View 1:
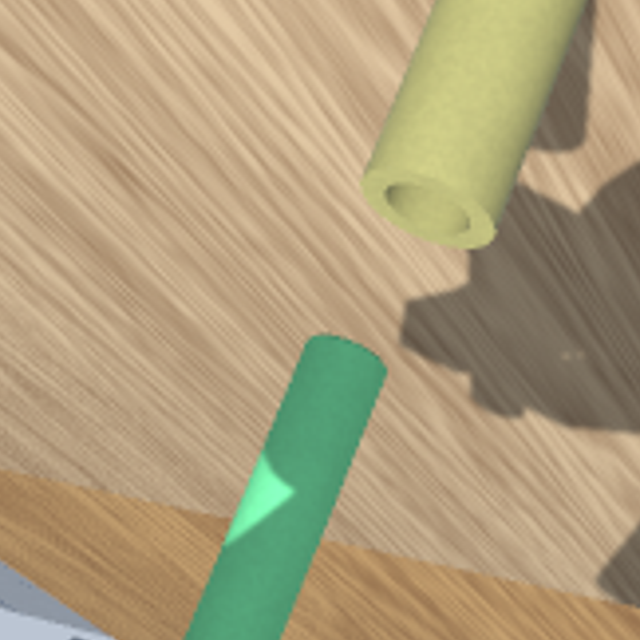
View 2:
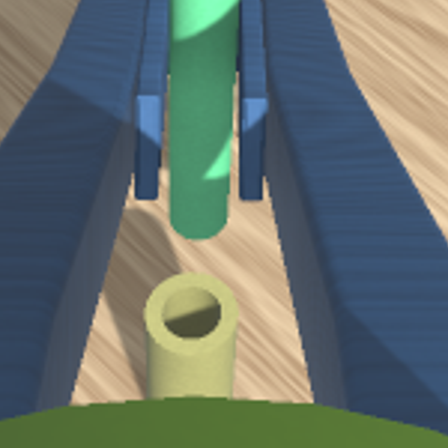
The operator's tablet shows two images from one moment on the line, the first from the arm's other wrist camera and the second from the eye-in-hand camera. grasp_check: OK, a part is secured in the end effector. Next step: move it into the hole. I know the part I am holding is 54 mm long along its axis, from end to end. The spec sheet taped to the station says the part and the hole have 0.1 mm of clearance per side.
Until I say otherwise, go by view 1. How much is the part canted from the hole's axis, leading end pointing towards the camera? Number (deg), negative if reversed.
0
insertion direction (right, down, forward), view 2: [-0.11, 0.65, 0.75]
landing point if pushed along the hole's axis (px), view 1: (397, 232)
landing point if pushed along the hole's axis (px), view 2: (197, 265)
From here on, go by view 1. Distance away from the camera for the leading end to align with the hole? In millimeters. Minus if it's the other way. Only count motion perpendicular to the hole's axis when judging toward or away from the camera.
-7.5
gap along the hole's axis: 13.1 mm
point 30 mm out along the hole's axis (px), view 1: (309, 502)
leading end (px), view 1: (348, 353)
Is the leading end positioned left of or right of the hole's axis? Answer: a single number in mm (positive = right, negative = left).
-1.7
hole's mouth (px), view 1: (427, 209)
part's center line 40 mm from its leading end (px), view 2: (203, 35)
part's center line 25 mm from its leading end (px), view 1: (250, 594)
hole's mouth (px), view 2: (191, 312)
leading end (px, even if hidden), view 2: (198, 216)
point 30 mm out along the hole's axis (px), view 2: (194, 196)
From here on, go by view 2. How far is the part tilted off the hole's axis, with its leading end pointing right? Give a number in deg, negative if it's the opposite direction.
0
